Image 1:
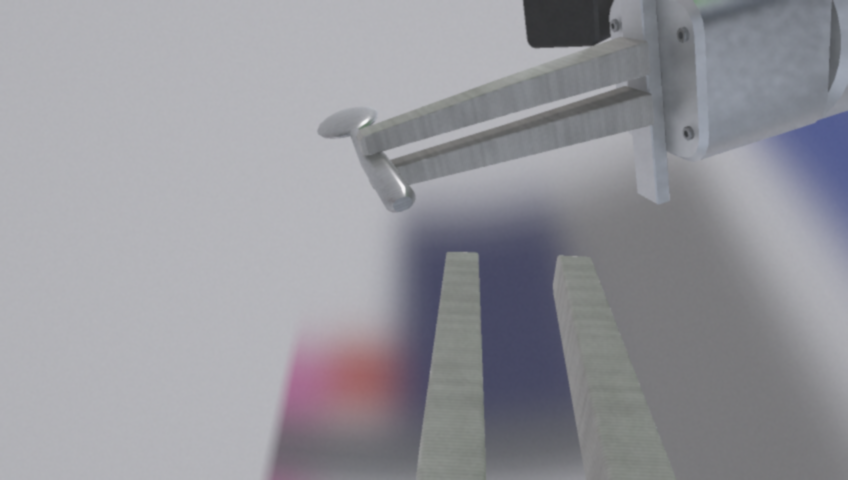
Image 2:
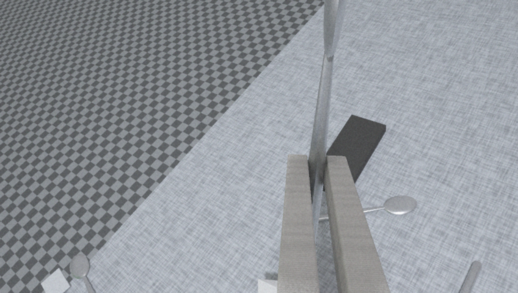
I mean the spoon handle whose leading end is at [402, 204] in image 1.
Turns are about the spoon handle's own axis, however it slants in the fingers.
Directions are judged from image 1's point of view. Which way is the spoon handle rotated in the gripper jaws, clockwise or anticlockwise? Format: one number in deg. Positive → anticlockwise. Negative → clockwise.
+4
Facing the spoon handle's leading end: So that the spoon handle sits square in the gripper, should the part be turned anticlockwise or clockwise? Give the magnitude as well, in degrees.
4° clockwise
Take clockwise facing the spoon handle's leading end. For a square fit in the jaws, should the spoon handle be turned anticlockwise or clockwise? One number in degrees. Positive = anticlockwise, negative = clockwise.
-4
